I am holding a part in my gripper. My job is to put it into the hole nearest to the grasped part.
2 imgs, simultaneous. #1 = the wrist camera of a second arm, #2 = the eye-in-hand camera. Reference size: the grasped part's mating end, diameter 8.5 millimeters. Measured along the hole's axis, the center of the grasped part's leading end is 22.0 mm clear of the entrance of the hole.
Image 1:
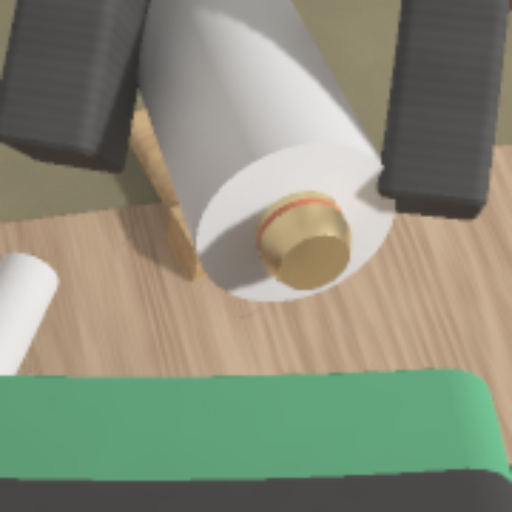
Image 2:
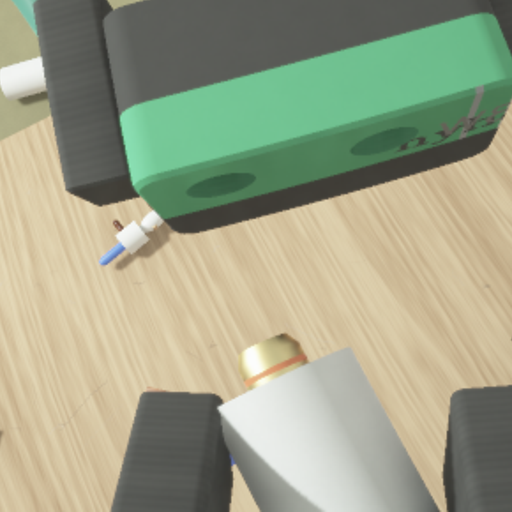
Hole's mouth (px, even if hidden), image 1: (343, 450)
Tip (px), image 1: (314, 263)
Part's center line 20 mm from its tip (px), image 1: (256, 133)
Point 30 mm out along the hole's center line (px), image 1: (308, 208)
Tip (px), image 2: (262, 344)
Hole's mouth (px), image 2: (221, 185)
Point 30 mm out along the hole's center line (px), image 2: (277, 404)
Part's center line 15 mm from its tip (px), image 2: (315, 448)
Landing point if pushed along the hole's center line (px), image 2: (222, 185)
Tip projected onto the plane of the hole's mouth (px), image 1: (341, 449)
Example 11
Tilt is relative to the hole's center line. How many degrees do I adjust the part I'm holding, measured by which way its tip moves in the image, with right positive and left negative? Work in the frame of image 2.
11°
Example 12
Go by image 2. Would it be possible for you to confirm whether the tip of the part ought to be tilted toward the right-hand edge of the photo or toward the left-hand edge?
It ought to be tilted toward the right-hand edge.
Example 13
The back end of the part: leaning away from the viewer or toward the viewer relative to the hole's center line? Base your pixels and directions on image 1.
Toward
